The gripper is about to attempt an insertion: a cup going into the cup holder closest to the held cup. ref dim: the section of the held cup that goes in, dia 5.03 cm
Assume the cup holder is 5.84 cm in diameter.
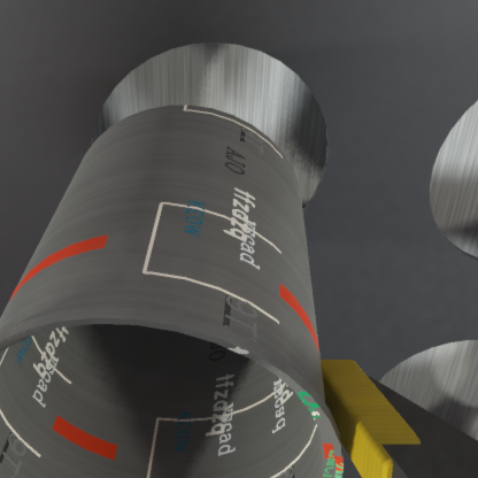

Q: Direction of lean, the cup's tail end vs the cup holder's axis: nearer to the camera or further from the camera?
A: Further

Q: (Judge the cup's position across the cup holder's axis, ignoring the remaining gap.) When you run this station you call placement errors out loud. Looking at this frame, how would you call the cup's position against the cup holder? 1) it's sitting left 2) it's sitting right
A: 1

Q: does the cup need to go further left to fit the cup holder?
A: no

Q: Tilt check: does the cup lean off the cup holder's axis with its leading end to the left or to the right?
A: Right

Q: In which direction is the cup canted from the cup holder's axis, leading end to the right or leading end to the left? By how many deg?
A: Right, 5.7 deg

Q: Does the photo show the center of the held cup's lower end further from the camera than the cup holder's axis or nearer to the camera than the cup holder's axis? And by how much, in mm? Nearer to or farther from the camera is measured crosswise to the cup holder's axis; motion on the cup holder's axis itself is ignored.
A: Nearer, 0.4 mm
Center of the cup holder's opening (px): [208, 161]
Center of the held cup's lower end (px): [185, 211]
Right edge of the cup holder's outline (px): [327, 157]
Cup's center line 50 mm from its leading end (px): [154, 377]
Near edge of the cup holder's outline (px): [207, 42]
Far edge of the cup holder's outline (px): [208, 257]
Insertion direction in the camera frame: [0.05, -0.62, 0.78]
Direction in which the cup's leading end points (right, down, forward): [0.15, -0.65, 0.75]
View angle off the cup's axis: 34.3 deg
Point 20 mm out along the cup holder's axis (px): [210, 202]
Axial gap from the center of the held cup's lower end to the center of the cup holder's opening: 24.0 mm
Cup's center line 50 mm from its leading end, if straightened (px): [183, 368]
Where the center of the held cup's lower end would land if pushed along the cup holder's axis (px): [186, 160]
